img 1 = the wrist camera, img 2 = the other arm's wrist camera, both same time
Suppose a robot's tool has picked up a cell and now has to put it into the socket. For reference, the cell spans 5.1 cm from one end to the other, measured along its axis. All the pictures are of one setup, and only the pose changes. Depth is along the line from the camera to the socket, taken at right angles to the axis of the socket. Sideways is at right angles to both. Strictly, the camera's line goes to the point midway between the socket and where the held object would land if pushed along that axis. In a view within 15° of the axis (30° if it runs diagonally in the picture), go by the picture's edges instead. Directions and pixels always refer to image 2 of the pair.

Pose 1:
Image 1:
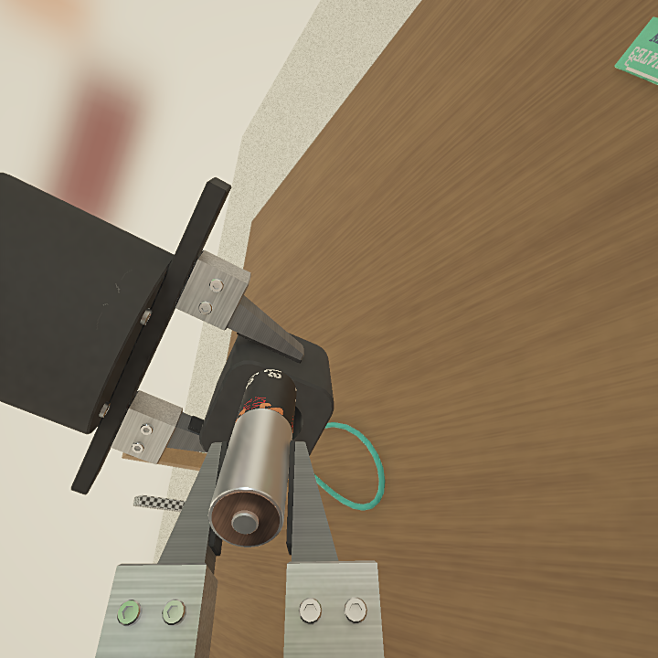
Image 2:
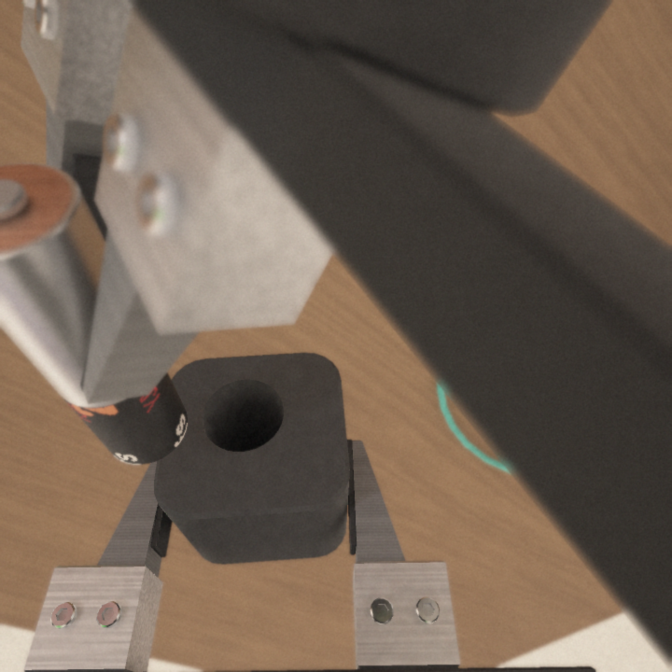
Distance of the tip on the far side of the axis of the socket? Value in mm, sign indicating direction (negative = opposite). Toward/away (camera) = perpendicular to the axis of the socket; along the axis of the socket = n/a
0

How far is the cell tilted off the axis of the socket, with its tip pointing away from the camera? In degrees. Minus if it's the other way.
+2

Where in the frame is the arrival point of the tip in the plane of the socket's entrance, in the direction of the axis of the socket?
(164, 453)

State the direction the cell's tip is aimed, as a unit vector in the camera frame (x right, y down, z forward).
[-0.01, 0.57, 0.82]

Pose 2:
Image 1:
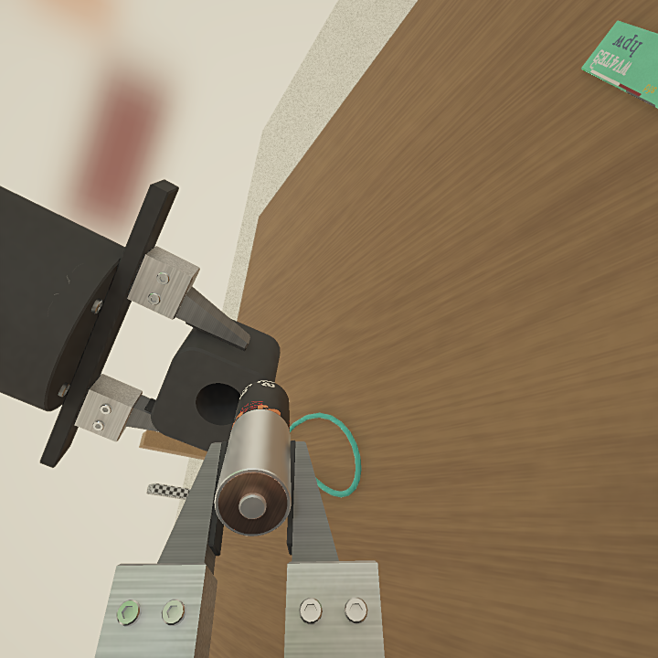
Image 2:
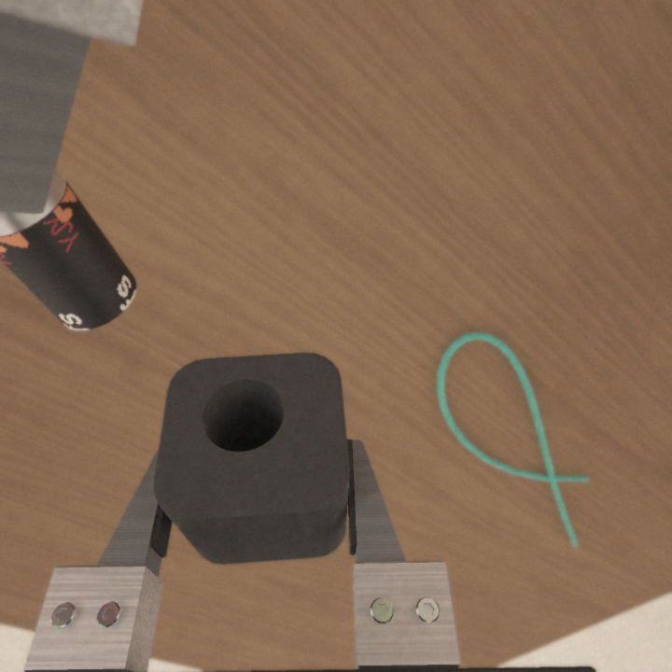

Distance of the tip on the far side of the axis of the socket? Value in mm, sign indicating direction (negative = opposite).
+19

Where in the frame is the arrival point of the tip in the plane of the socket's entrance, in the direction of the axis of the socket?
(143, 378)

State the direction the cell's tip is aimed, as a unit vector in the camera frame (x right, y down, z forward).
[0.18, 0.58, 0.79]

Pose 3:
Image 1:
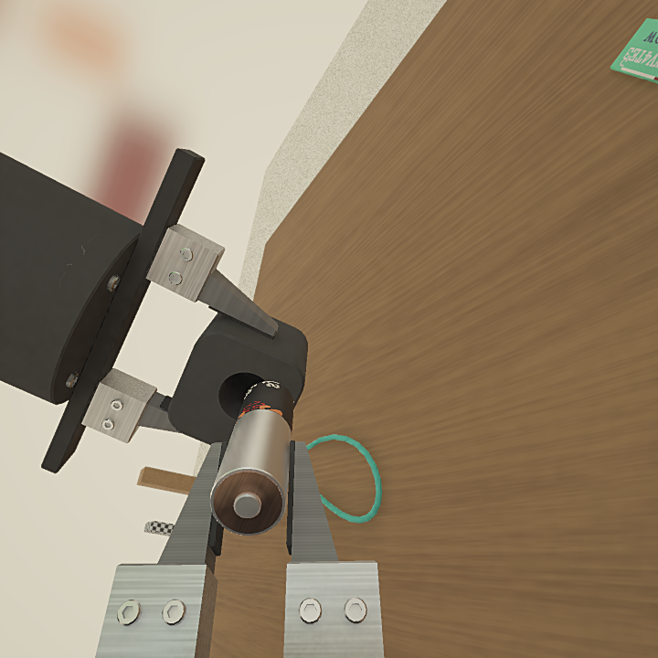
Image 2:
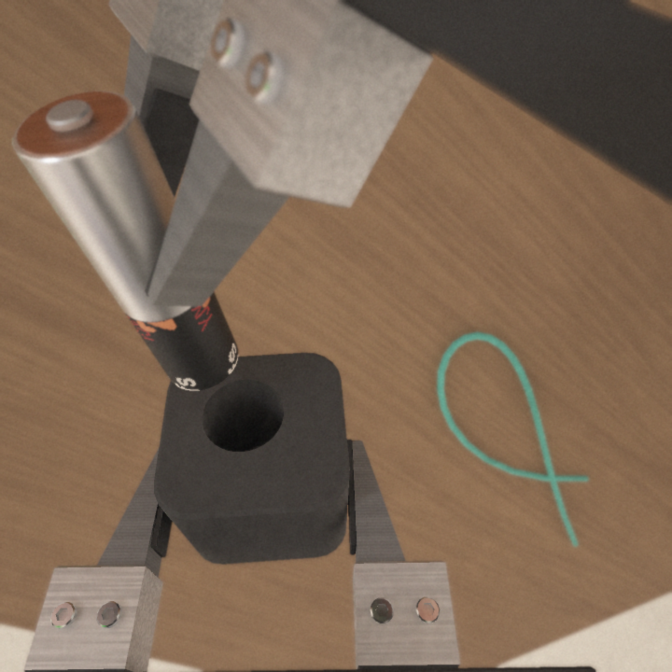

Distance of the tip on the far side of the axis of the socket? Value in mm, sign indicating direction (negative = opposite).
+8

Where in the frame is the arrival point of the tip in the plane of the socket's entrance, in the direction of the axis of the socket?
(213, 389)

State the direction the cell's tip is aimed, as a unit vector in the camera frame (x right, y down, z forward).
[0.10, 0.59, 0.80]

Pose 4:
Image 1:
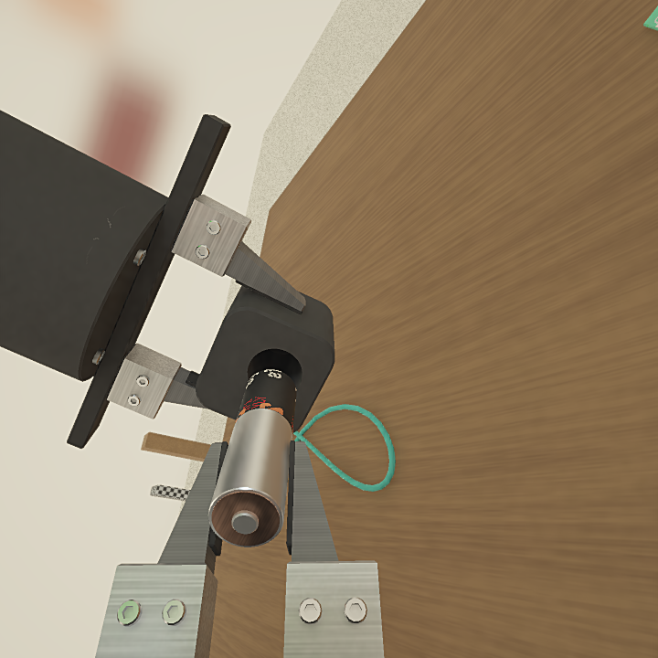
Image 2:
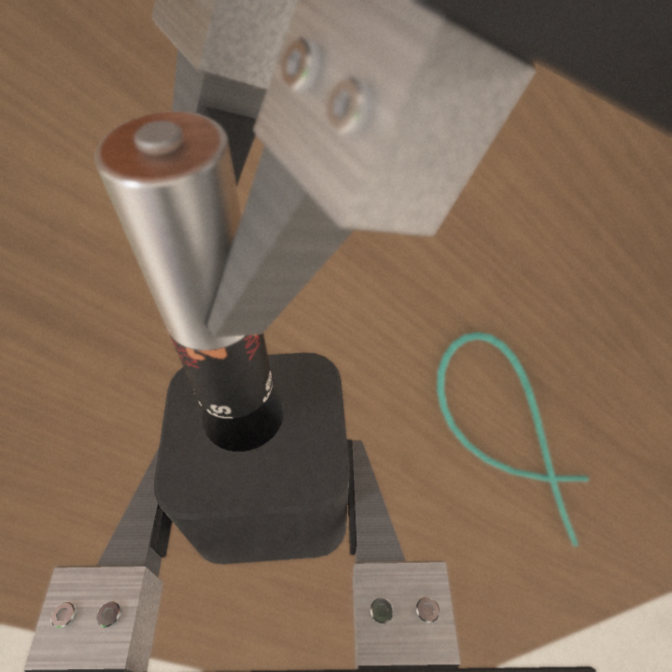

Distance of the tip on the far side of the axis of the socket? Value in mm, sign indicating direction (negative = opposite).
0

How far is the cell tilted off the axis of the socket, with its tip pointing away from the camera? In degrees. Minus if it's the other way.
0

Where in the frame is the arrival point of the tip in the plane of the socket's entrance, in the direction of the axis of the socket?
(243, 414)

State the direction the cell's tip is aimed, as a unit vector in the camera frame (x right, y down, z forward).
[0.01, 0.60, 0.80]

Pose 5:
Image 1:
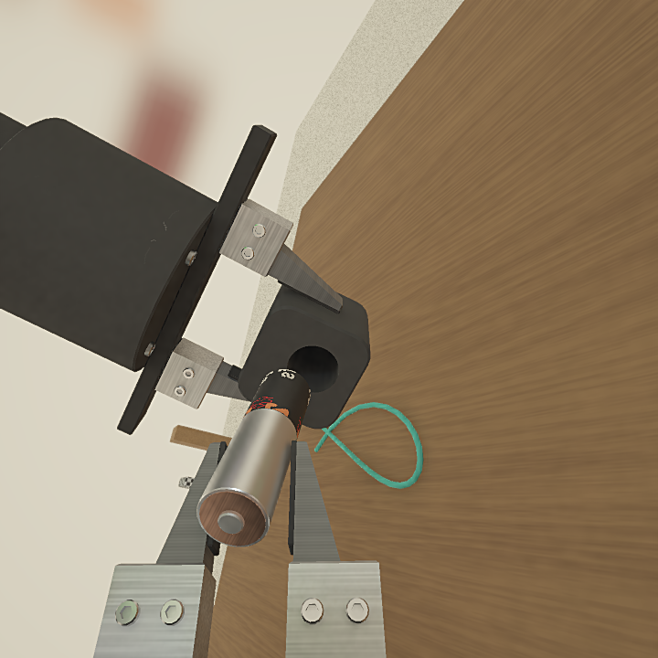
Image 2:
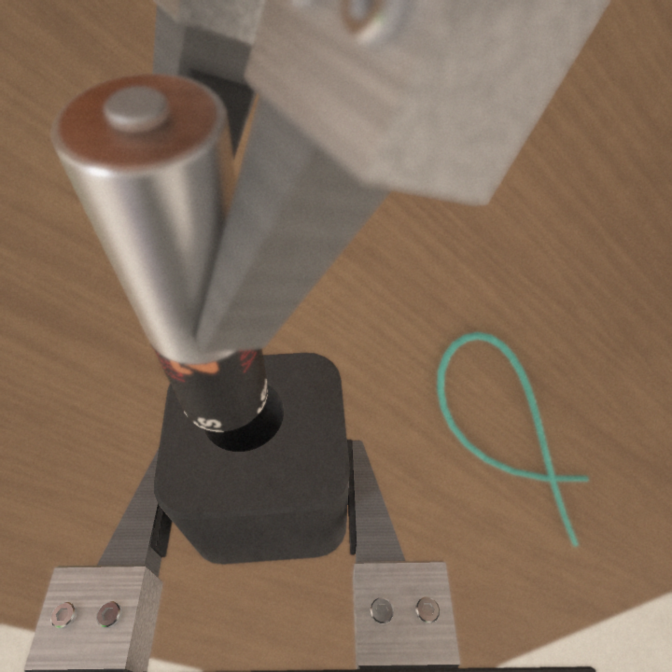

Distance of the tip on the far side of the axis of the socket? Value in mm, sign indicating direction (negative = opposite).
-6

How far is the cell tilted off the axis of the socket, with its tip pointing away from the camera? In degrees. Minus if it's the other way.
+4

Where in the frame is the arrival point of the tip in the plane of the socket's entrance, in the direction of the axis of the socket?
(242, 444)

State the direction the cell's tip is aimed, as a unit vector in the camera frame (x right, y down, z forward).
[-0.03, 0.55, 0.83]

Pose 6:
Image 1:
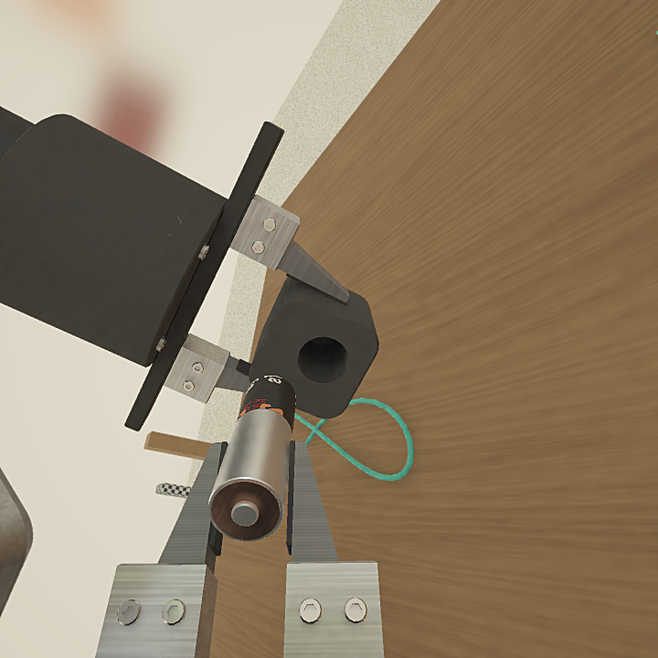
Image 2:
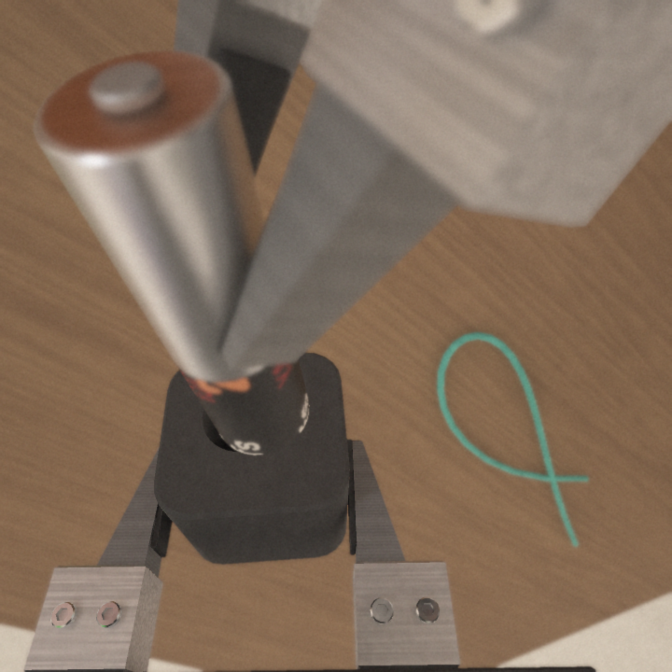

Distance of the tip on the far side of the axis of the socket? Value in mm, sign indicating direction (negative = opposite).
-14

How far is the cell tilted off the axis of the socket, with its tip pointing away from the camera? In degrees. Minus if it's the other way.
+1

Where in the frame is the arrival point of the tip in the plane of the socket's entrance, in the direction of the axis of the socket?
(277, 472)

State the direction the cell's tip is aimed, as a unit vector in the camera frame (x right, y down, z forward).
[0.09, 0.57, 0.82]
